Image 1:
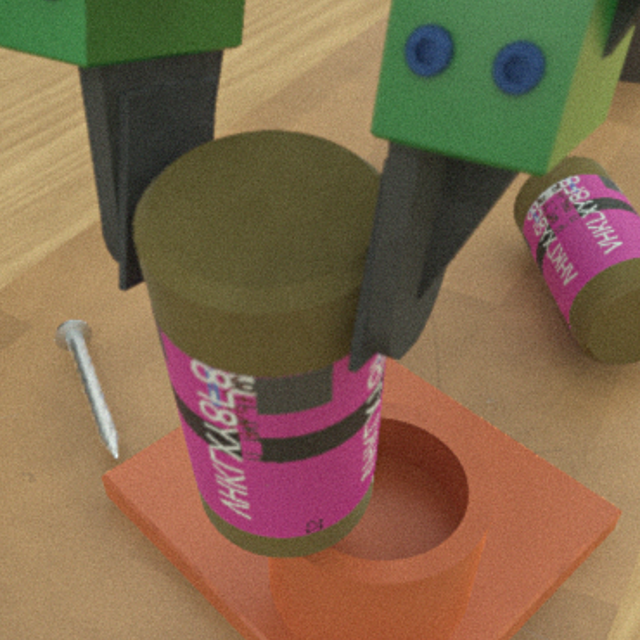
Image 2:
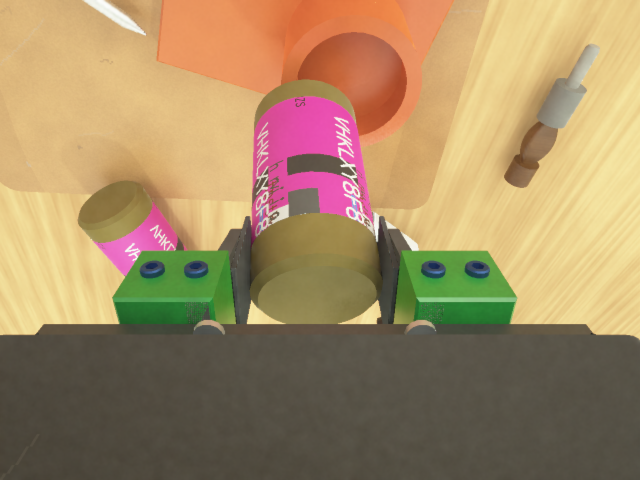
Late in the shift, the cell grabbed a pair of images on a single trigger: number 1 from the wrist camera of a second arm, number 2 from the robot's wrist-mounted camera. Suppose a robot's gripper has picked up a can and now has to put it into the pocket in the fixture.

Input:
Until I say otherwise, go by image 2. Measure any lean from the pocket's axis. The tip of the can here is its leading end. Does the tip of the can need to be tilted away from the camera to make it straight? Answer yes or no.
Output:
yes

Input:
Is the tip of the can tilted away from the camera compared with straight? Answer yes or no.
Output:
no

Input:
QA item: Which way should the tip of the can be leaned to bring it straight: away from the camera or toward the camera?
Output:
The tip should be leaned 8° away from the camera.

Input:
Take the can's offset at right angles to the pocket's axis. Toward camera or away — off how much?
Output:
9 mm away from the camera.

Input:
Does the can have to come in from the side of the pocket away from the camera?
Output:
Yes

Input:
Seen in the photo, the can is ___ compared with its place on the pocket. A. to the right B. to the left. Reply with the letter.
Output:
B

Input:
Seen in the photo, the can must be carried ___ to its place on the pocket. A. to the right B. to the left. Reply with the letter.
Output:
A

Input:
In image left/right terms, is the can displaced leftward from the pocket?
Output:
Yes

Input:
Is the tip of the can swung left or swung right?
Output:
It's swung left.
